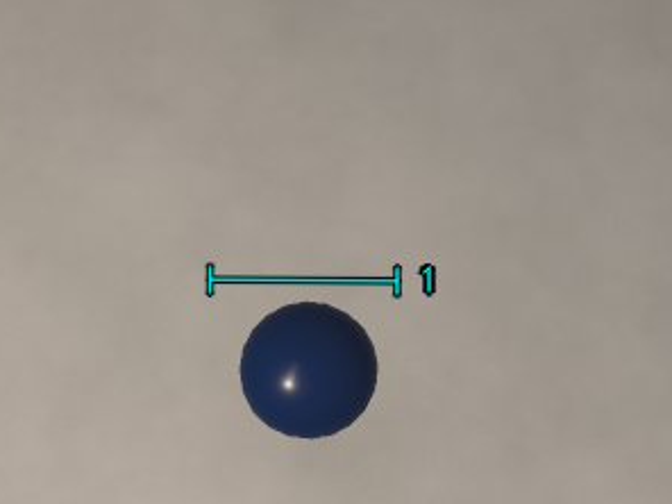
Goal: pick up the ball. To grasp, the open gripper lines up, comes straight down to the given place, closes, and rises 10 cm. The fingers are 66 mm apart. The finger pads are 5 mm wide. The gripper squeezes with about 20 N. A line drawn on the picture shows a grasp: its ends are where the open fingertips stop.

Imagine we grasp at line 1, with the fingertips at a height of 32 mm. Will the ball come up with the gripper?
No.
